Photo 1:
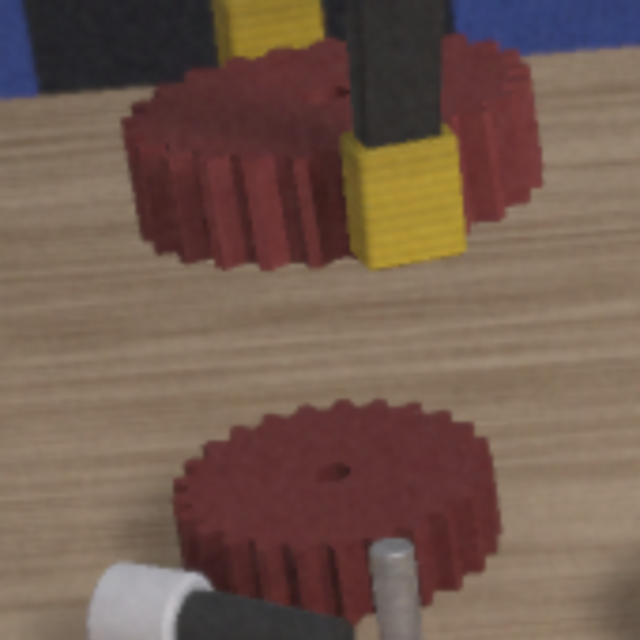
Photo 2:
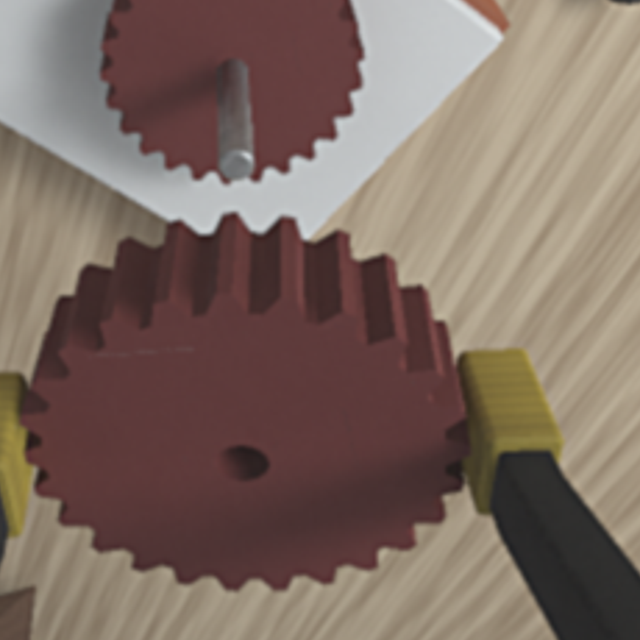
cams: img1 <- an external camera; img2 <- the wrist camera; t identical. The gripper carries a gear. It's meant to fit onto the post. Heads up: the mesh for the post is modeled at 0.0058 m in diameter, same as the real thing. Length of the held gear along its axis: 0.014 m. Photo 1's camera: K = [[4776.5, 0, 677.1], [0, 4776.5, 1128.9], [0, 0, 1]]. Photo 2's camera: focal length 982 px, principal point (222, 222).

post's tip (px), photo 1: (391, 546)
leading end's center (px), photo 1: (342, 201)
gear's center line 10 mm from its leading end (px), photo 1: (329, 123)
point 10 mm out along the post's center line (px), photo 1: (383, 475)
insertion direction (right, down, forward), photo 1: [0.07, 0.85, 0.52]
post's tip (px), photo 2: (236, 167)
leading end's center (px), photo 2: (246, 376)
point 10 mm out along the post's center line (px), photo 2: (237, 200)
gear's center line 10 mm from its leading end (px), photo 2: (243, 438)
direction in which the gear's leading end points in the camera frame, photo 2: [0.05, -0.60, 0.80]
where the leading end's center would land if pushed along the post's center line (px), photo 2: (237, 174)
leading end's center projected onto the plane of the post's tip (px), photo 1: (381, 548)
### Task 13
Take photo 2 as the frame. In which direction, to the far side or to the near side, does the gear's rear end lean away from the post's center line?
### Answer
far side
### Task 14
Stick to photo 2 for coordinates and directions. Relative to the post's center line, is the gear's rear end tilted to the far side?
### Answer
yes
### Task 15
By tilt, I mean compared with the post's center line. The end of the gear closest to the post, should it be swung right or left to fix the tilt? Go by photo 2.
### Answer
It should be swung left.
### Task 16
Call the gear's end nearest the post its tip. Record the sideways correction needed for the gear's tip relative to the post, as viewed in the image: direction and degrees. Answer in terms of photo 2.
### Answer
Left, 3.6°
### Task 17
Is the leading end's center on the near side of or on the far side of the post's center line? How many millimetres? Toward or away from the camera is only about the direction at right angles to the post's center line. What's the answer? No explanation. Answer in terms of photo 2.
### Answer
far side, 1.4 mm
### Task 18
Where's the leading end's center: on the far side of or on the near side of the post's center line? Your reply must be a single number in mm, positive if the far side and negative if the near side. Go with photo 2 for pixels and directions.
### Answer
1.4
